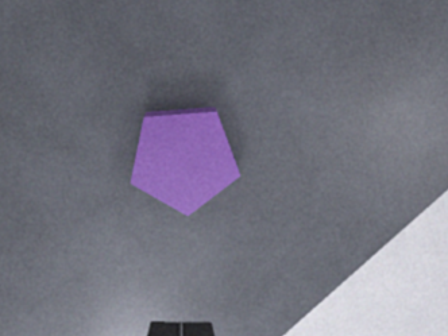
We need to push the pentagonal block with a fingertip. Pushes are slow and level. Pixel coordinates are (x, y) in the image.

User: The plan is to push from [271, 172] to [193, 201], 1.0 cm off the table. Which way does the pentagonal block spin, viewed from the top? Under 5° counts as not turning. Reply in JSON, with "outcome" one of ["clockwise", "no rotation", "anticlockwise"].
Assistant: {"outcome": "clockwise"}
